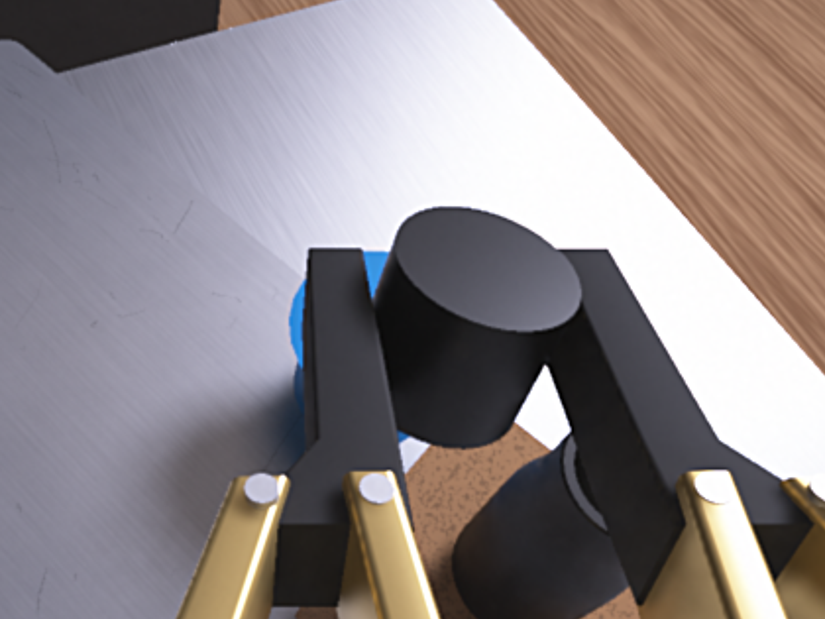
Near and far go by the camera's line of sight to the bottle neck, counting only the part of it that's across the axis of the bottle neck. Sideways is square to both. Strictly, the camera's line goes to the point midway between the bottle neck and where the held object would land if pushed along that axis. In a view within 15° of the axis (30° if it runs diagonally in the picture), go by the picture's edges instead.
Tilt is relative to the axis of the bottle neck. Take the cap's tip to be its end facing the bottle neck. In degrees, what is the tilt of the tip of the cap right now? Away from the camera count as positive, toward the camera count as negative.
-14.9°
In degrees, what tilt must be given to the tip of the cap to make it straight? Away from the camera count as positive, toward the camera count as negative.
+14.9°
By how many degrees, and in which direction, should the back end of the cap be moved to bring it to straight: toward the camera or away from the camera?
14.9°, toward the camera
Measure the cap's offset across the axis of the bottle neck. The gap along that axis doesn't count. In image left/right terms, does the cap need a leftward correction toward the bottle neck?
No
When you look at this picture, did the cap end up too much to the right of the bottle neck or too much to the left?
left
